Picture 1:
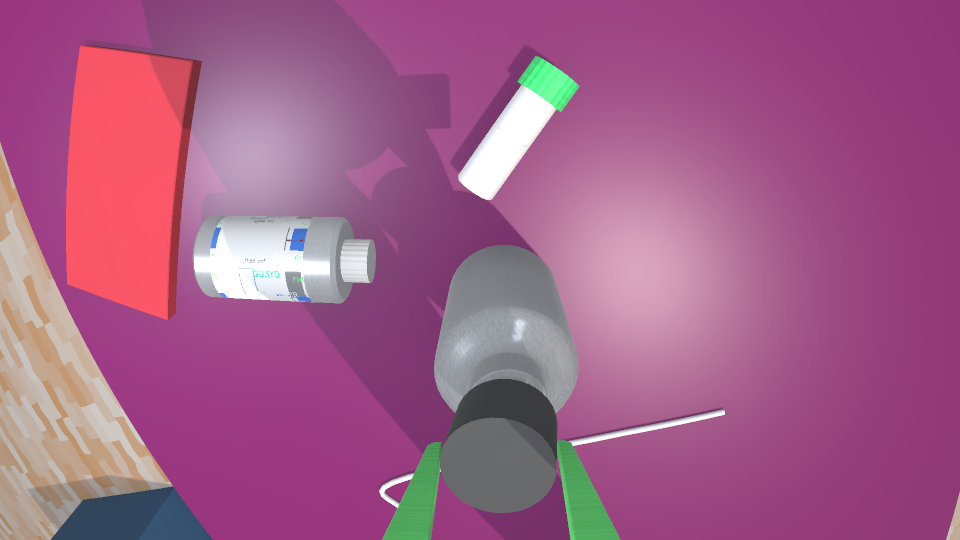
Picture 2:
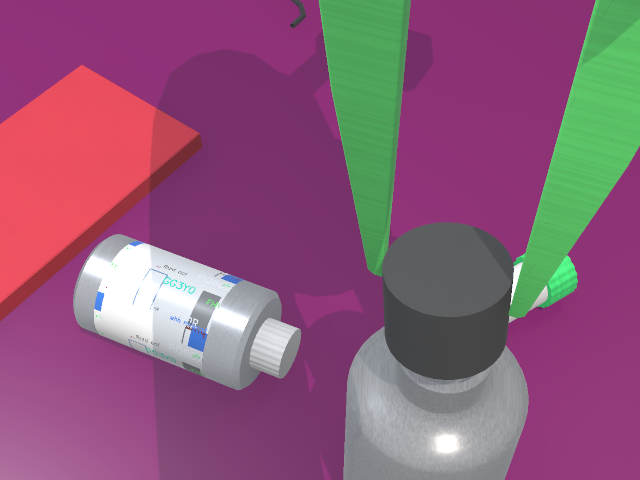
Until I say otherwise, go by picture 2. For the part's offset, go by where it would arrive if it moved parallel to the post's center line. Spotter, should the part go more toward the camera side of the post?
No
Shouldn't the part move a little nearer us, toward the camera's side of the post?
No
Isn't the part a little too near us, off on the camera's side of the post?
Yes
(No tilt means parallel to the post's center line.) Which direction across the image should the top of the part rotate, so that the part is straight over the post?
Right
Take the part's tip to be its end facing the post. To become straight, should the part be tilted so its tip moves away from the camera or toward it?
It should be tilted so its tip moves away from the camera.
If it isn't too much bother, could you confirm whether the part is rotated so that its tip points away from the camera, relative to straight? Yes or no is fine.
No
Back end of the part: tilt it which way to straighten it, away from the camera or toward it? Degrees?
Toward the camera, 6°
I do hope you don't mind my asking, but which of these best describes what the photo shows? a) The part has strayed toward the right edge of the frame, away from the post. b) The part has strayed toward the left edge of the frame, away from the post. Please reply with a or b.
b
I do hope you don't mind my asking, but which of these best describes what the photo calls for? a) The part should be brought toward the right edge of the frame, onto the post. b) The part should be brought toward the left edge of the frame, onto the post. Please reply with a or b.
a
